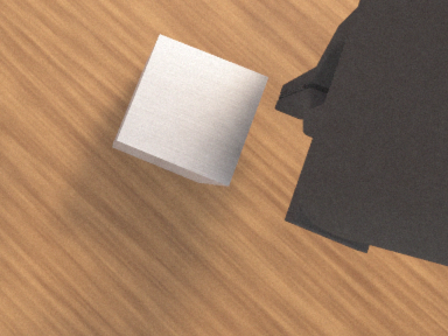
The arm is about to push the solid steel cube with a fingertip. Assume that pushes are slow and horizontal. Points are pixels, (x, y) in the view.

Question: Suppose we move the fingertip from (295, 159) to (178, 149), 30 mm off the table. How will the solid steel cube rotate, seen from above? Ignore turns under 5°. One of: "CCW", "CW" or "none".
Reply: CW
